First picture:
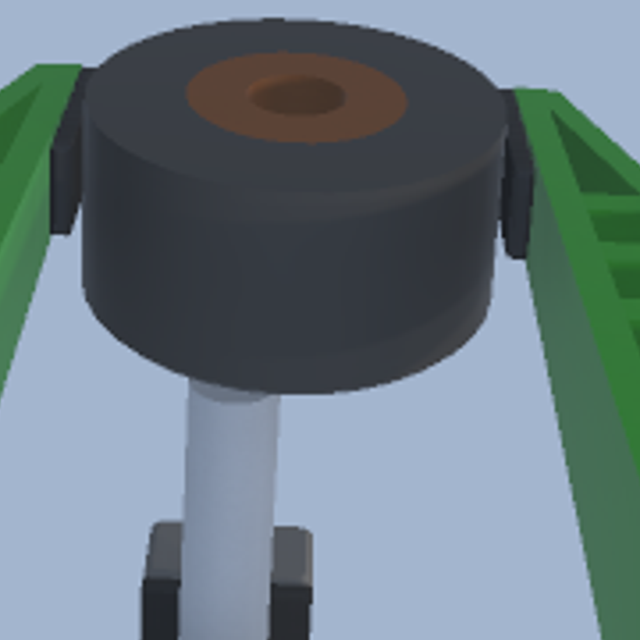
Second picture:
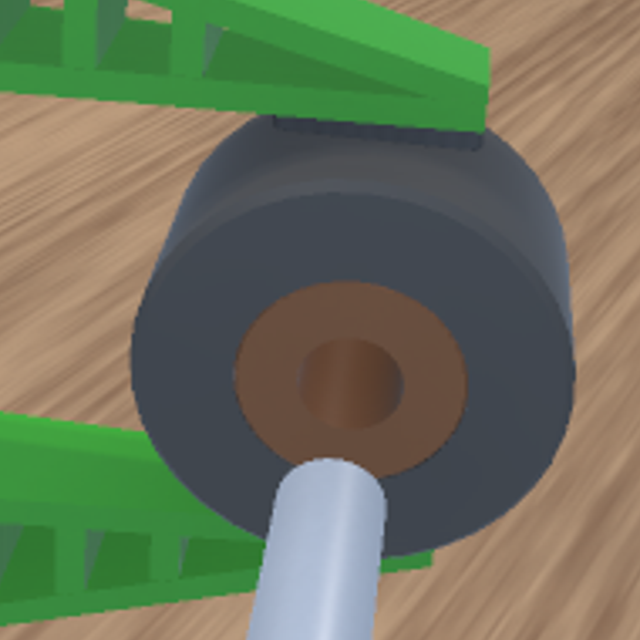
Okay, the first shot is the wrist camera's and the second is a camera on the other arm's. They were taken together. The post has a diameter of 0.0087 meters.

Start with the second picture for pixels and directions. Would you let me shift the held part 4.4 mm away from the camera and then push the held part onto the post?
Yes. It's already straight, so go ahead.
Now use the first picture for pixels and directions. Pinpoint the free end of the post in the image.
[234, 376]
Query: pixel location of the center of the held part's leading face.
[286, 280]
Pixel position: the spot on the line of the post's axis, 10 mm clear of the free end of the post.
[239, 280]
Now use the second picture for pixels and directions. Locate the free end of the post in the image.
[330, 504]
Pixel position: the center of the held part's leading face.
[350, 384]
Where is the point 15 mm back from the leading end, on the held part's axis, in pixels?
[365, 290]
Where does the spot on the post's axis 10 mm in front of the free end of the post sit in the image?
[343, 428]
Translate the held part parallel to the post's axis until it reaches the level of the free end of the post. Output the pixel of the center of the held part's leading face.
[338, 459]
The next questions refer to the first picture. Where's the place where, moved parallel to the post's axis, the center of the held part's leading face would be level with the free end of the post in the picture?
[281, 377]
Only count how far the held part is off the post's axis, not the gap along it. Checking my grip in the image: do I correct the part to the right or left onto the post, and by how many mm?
Left, 4.4 mm
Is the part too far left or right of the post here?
right
